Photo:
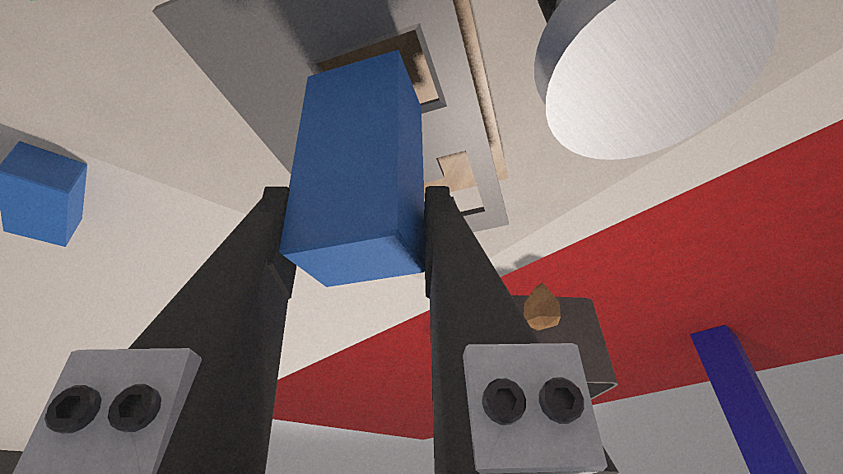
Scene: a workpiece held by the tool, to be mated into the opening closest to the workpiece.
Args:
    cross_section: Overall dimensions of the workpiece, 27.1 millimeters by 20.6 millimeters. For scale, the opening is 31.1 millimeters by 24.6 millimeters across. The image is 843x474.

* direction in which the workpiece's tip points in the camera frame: [-0.02, -0.87, 0.49]
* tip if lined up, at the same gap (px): [380, 97]
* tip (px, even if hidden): [367, 90]
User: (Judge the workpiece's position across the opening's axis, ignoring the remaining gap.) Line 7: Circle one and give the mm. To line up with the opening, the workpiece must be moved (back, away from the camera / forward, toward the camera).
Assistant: Back, away from the camera, 2.0 mm
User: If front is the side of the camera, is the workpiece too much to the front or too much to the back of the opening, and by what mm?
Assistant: Too much to the front, 2.0 mm.
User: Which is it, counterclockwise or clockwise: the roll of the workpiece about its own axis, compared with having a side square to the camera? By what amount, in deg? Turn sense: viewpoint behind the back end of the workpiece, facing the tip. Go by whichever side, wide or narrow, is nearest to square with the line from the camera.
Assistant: 26.5° counterclockwise
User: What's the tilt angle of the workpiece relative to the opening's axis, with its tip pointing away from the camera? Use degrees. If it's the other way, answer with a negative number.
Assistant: -5.8
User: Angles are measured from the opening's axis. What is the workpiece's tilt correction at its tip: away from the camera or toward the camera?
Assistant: The tip needs 5.8° away from the camera.
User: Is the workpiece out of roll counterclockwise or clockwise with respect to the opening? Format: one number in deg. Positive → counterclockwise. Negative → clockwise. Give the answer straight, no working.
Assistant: -1.0
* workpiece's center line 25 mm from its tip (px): [363, 155]
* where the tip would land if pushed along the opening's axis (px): [368, 78]
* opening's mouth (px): [380, 85]
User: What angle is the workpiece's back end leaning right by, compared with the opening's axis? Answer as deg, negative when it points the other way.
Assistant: +0.7
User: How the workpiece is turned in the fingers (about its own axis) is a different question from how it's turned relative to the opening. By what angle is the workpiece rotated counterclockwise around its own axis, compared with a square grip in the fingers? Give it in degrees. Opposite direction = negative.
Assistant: +18.5
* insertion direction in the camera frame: [-0.03, -0.81, 0.58]
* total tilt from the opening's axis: 5.9°
